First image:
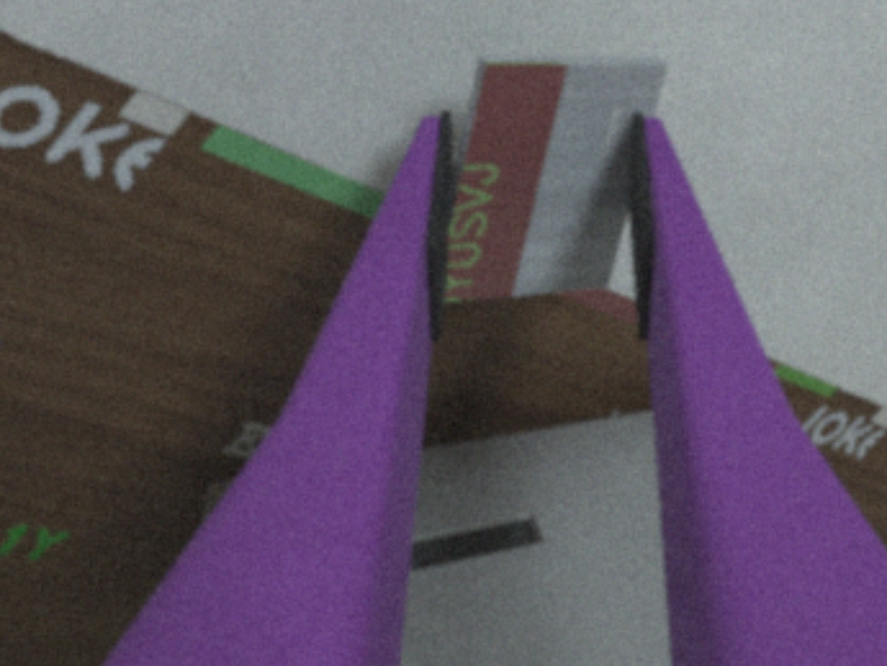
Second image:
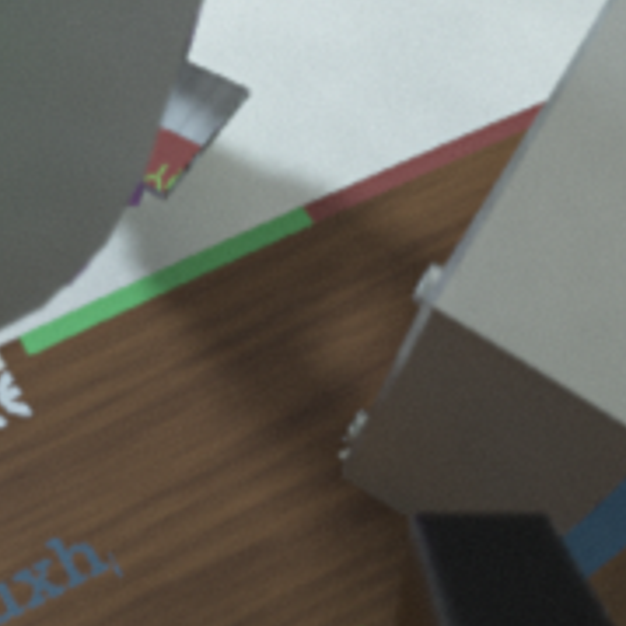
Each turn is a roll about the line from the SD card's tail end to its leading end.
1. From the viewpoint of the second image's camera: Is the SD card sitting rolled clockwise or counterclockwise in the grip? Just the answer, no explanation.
clockwise
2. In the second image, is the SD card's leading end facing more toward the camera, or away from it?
toward
